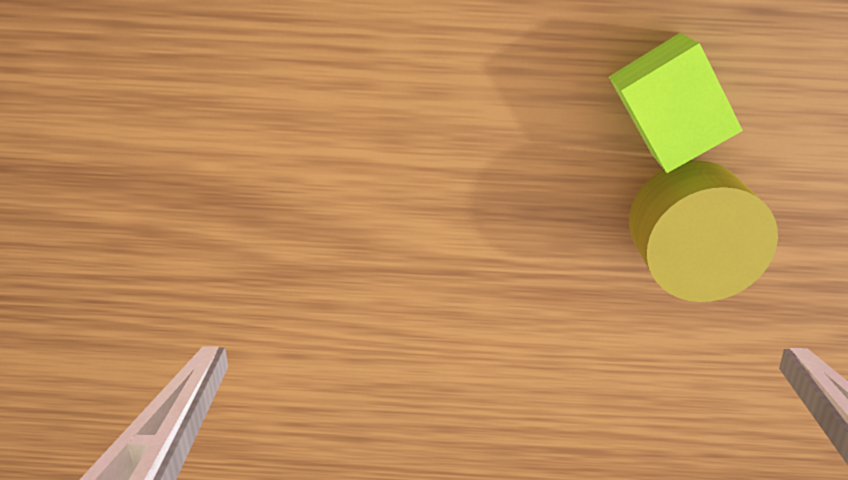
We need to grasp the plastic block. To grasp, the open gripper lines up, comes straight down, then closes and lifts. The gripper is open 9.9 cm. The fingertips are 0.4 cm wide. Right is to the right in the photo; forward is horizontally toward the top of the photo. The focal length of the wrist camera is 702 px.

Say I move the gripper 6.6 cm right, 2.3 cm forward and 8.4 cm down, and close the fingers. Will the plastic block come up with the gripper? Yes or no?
No

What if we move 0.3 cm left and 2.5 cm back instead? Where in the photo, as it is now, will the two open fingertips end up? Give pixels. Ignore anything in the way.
(228, 462) and (736, 466)

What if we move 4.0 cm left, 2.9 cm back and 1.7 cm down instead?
(87, 418) and (534, 420)

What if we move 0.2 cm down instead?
(229, 350) and (776, 352)
